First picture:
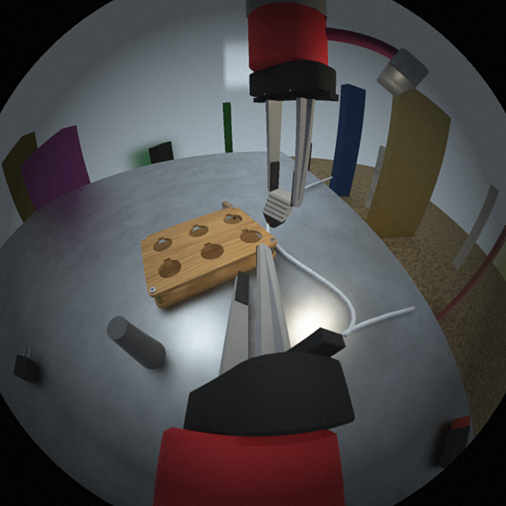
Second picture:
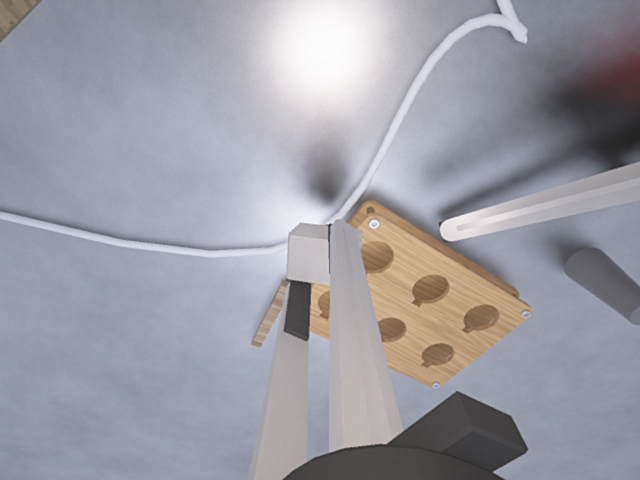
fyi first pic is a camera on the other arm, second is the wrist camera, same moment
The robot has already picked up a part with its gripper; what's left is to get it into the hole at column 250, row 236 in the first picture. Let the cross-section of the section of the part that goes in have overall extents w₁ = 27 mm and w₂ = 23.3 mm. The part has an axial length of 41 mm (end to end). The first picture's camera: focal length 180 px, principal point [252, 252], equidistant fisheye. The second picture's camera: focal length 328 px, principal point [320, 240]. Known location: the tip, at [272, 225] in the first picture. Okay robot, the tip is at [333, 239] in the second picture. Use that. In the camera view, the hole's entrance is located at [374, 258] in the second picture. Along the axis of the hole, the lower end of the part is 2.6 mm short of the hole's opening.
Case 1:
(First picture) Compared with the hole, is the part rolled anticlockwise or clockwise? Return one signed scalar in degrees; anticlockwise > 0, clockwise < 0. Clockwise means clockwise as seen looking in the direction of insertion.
29
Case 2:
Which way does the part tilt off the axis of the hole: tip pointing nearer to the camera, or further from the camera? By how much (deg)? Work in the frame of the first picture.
Nearer, 4 degrees
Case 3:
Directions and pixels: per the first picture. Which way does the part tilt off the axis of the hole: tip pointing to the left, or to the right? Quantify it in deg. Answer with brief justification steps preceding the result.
Tip at [272, 225]
30 mm back along its center line: [281, 203]
If it were straight, that would be at [273, 202]
The difference has a component of 7.9 px to the right
At about 0.92 px/mm, that's 7.9 / 0.92 = 8.6 mm
Its rear end leans asin(8.6 / 30) = 17° that way, so its tip points to the left
So: Left, 17 degrees
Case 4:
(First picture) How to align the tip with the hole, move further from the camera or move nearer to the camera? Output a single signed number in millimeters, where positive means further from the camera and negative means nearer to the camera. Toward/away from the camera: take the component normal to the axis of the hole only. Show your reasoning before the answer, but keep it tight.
The first picture: tip at [272, 225], hole at [250, 236]
The second picture: tip at [333, 239], hole at [374, 258]
Let g be the gap along the axis, d the offset away from the first picture's camera, and s the offset to the right in the first picture
s ≈ 23.7 mm
In the first picture it looks 11.8 mm out along the axis: 0.81 g + 0.59 d - 0.04 s = 11.8
In the second picture it looks -21.0 mm across the axis (right is positive): -0.99 d - 0.12 s = -21.0
Solving: g = 2.4 mm, d = 18.3 mm
So: -18.3
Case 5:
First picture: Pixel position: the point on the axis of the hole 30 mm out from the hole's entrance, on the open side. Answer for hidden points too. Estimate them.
[250, 212]
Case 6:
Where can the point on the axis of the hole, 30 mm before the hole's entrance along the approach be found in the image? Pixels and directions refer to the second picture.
[381, 288]
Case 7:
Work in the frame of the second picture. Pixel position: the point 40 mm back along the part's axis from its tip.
[321, 261]
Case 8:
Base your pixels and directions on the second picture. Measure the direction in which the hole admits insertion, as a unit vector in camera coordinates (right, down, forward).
[0.02, -0.50, 0.87]
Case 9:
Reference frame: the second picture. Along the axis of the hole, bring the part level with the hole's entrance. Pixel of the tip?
[333, 237]
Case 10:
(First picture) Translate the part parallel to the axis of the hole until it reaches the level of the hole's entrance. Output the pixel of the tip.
[272, 227]
